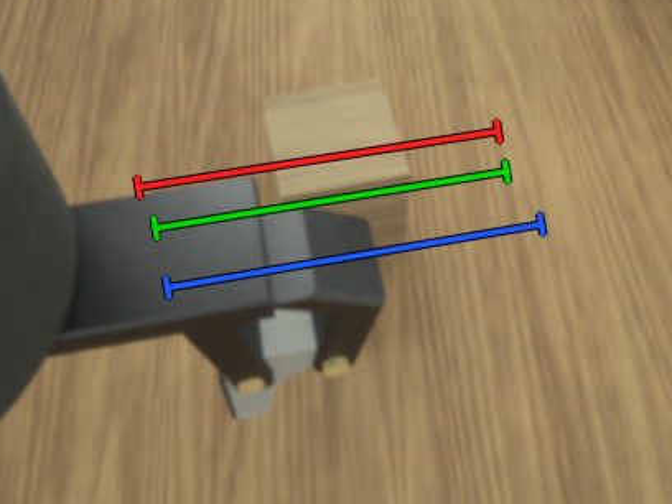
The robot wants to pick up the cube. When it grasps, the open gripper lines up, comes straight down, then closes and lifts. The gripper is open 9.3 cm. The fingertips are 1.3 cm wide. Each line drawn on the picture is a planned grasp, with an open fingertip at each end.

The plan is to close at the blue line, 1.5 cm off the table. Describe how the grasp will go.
The fingers miss it, and close on air.
